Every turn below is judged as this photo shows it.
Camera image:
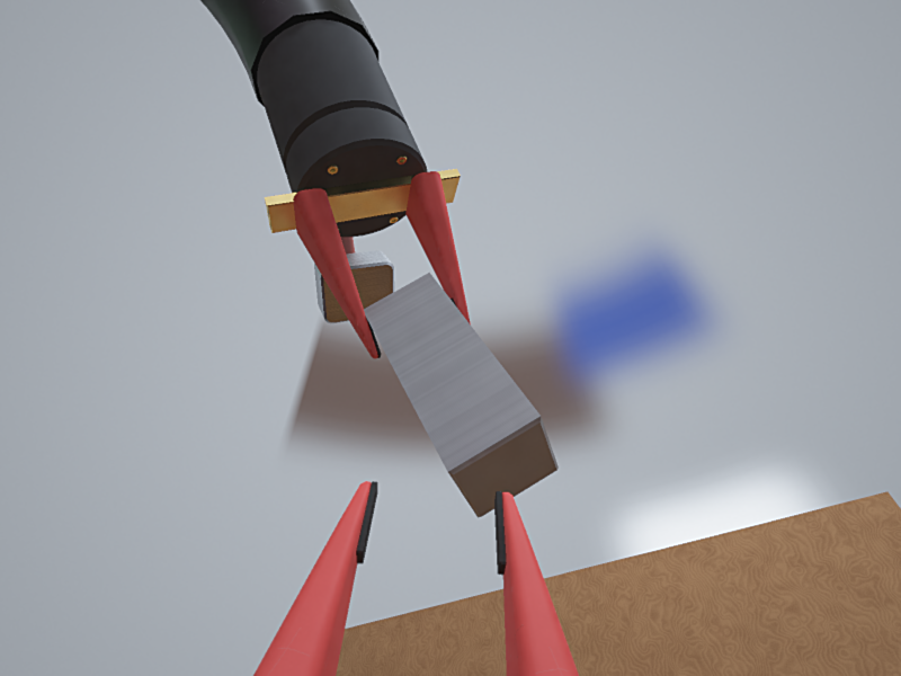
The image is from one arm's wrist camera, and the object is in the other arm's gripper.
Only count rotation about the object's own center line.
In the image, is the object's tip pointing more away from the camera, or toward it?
toward
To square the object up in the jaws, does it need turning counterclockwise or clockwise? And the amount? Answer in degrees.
clockwise, 20.4 degrees
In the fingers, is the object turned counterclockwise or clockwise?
counterclockwise
